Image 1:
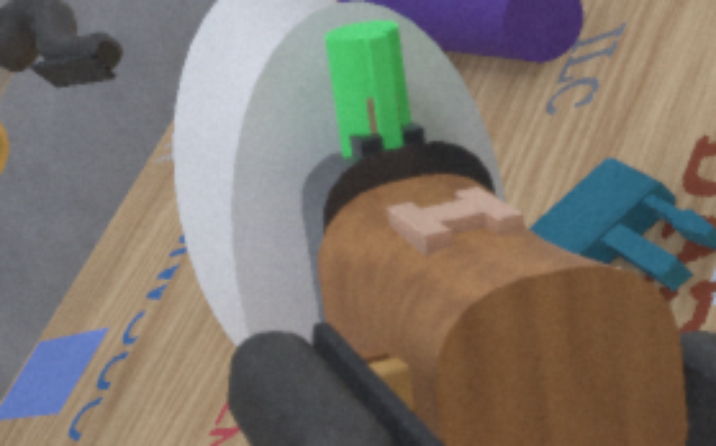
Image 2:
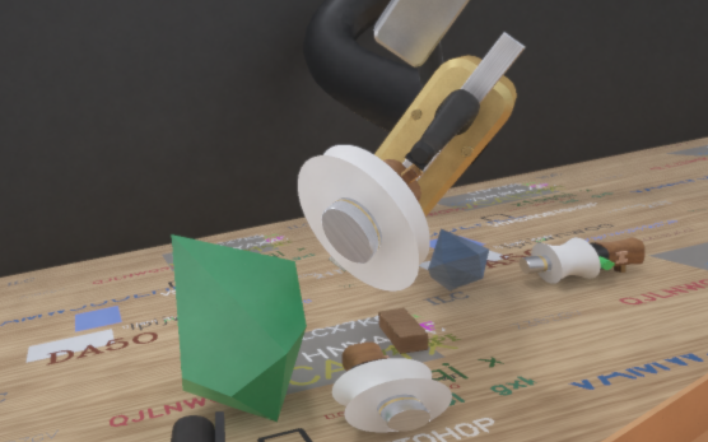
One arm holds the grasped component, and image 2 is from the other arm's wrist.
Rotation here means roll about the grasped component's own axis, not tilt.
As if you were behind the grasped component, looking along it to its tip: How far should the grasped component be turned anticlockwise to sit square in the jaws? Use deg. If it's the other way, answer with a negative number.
-13.5
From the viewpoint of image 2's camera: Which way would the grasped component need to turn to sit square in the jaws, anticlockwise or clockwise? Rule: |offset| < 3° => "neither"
anticlockwise
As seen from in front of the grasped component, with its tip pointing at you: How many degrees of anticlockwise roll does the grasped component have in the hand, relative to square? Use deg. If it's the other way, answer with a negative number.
-13.5
